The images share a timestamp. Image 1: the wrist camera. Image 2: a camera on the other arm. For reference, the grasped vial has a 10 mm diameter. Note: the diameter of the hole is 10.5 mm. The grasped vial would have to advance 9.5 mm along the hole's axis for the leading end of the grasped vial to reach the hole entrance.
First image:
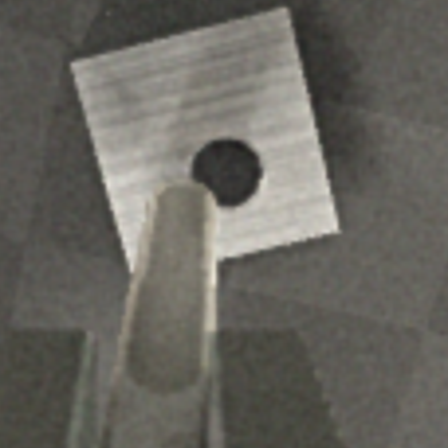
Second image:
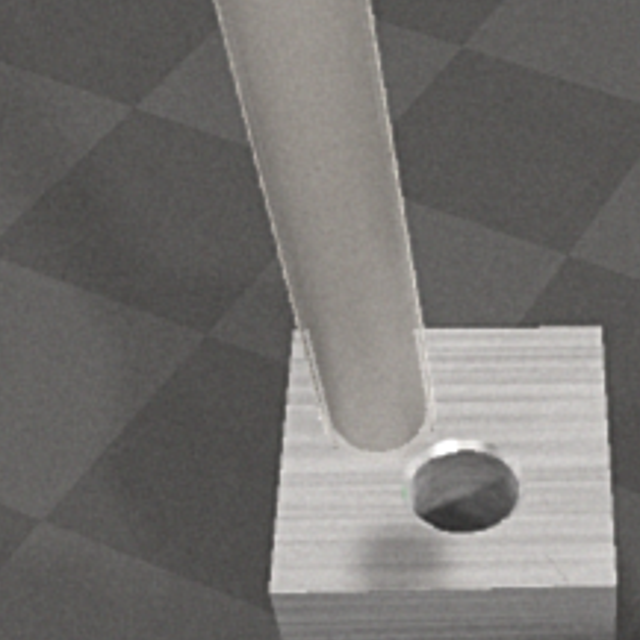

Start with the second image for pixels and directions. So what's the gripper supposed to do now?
Swing the grasped vial's rear end 2 degrees right and 2 degrees away from the camera, pivoting on its tip. Move the grasped vial 6.7 mm right. Then guide it straight in.
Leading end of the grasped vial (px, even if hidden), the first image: [181, 210]
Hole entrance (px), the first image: [226, 174]
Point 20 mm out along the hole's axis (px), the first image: [228, 214]
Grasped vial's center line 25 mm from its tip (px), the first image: [173, 278]
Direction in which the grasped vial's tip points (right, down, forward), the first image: [0.04, -0.38, 0.92]
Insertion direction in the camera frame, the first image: [0.02, -0.34, 0.94]
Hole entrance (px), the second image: [463, 486]
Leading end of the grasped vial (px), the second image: [381, 424]
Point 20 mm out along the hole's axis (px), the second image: [448, 328]
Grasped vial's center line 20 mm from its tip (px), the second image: [346, 255]
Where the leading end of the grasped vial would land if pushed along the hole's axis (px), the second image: [391, 494]
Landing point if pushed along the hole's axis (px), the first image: [182, 191]
